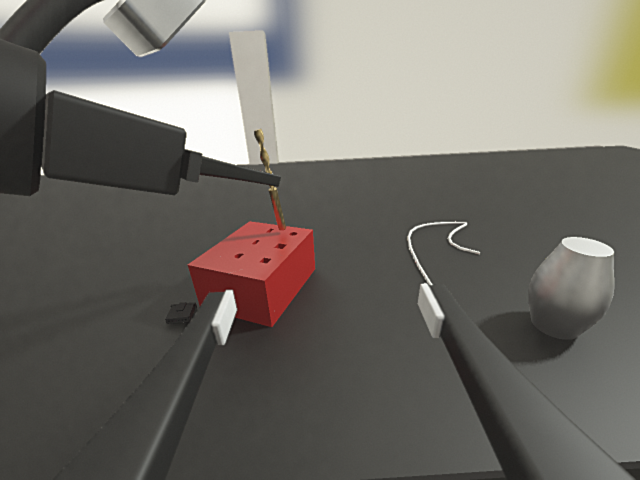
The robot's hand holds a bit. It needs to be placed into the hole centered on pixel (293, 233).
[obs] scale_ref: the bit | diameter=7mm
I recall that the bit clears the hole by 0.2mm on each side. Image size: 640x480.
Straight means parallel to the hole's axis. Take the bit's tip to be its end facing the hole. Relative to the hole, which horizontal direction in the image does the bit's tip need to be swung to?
Left

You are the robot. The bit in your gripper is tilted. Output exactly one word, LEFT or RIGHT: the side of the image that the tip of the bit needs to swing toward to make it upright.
LEFT

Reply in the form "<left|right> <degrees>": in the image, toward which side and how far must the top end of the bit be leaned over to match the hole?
right 7

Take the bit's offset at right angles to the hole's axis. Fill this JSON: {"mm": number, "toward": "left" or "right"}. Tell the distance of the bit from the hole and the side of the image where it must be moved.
{"mm": 9.0, "toward": "right"}

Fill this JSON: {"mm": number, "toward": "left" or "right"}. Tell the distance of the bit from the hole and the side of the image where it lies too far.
{"mm": 9.0, "toward": "left"}

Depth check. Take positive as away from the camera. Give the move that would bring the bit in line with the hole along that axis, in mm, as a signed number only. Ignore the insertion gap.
-3.8

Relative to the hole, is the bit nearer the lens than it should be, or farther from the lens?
Farther

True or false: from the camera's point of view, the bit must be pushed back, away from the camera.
False
